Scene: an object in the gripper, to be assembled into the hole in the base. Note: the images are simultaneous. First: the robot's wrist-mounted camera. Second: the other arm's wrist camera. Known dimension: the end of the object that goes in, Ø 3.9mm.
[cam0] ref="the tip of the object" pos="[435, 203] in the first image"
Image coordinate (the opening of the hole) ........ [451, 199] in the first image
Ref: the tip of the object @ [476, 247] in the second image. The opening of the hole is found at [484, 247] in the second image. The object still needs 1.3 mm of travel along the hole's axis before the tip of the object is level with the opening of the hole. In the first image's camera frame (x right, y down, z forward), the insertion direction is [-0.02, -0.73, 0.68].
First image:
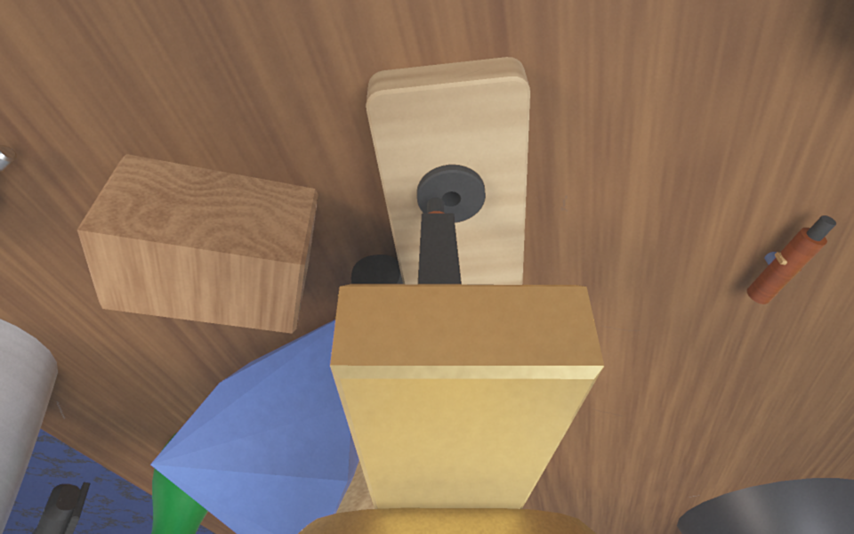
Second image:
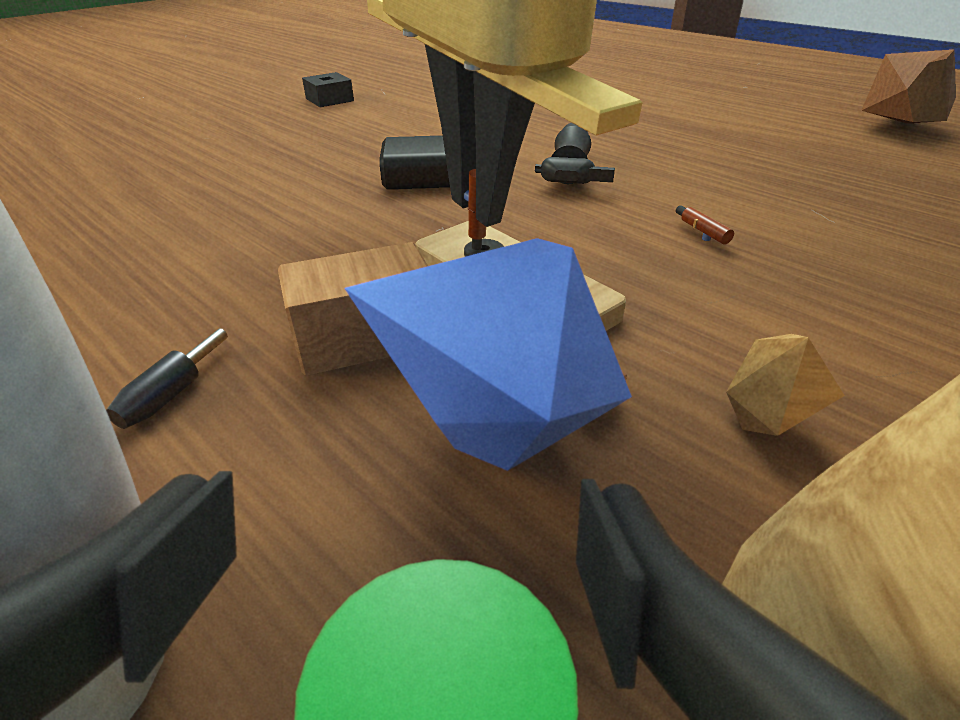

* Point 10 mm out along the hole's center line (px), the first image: [453, 229]
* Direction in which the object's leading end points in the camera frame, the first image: [0.00, -0.79, 0.61]
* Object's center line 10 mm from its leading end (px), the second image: [477, 224]
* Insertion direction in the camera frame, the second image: [0.01, 0.78, 0.62]
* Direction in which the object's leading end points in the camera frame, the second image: [-0.03, 0.72, 0.69]
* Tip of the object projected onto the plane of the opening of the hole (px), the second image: [476, 250]
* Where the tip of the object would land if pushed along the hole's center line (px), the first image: [435, 199]
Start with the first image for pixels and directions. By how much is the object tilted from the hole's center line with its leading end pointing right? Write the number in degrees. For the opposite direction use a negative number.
1
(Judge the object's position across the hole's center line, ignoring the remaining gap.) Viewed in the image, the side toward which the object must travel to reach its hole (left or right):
Right
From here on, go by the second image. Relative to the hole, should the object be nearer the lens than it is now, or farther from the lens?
Farther
